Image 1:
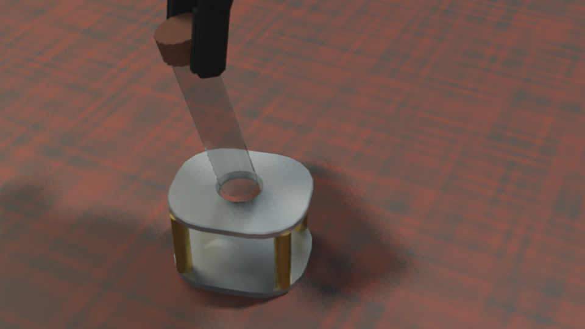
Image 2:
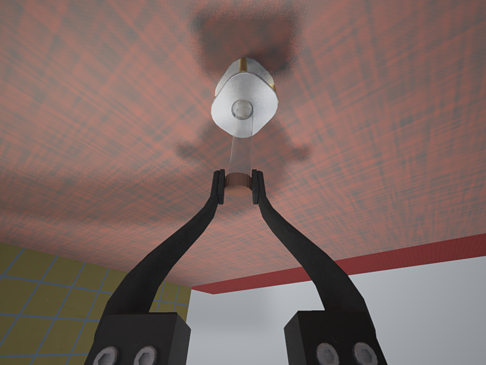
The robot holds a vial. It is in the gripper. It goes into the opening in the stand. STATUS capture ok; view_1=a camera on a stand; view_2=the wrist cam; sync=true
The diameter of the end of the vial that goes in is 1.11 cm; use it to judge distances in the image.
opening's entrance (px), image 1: [239, 185]
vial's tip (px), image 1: [239, 184]
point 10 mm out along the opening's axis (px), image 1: [238, 159]
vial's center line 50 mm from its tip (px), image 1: [185, 42]
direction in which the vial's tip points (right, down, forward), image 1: [0.23, 0.73, 0.65]
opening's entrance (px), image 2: [242, 110]
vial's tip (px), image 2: [244, 112]
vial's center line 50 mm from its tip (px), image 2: [238, 183]
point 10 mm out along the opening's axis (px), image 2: [242, 118]
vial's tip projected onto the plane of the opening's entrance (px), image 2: [244, 111]
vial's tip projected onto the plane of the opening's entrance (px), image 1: [239, 189]

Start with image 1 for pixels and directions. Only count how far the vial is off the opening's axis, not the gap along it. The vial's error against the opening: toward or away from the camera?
Toward

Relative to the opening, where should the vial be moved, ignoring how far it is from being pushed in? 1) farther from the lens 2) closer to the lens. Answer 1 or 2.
1

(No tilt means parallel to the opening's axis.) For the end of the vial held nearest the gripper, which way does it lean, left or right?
left

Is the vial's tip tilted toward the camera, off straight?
No.
